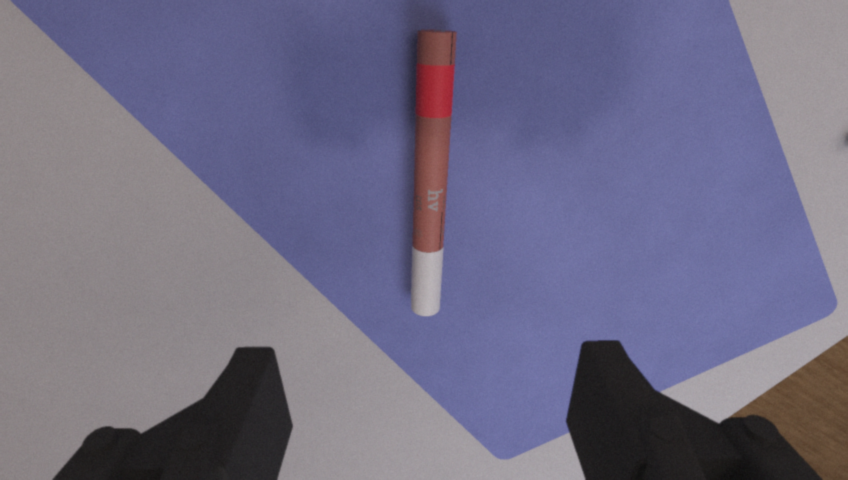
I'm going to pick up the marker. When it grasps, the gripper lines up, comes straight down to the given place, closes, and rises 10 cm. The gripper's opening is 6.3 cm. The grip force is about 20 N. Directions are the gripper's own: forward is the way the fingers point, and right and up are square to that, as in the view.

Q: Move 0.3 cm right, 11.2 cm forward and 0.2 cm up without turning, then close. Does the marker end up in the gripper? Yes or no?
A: No

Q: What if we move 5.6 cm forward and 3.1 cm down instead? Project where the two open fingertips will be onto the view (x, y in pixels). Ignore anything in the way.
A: [340, 328] and [514, 325]

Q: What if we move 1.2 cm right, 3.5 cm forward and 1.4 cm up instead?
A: [354, 251] and [585, 247]

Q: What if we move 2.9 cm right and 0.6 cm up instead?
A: [417, 366] and [714, 361]

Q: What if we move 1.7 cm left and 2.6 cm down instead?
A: [232, 463] and [486, 459]
